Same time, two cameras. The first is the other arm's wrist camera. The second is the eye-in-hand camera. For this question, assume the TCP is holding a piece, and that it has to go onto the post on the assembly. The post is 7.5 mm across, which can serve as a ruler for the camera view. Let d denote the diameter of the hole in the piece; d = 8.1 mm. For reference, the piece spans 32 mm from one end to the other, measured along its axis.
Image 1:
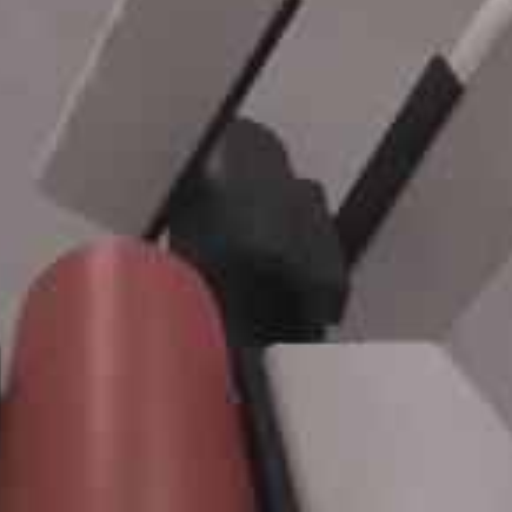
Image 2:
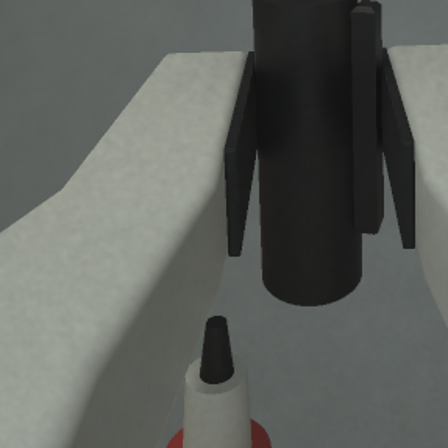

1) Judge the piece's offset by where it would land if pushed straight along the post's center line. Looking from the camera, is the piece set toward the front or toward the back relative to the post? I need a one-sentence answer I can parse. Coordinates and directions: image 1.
It is set toward the back.
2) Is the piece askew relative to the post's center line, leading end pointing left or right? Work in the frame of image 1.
Left
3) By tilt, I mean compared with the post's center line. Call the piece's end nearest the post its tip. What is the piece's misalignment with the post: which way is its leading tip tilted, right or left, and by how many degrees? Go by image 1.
Left, 2 degrees
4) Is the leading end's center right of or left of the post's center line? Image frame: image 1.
Right
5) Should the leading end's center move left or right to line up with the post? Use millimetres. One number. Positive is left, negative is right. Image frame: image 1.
8.0
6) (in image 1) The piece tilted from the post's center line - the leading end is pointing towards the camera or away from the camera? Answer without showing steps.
Away
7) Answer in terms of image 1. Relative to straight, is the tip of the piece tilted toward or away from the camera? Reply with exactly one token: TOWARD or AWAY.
AWAY
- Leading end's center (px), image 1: (247, 323)
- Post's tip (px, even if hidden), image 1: (119, 264)
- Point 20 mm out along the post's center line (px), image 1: (119, 190)
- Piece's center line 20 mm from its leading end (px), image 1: (235, 223)
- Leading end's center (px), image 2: (312, 274)
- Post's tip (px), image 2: (216, 321)
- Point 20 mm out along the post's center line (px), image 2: (214, 141)
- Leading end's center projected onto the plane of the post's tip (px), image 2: (312, 315)
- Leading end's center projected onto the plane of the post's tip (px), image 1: (253, 345)
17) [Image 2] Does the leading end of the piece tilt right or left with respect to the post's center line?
Right
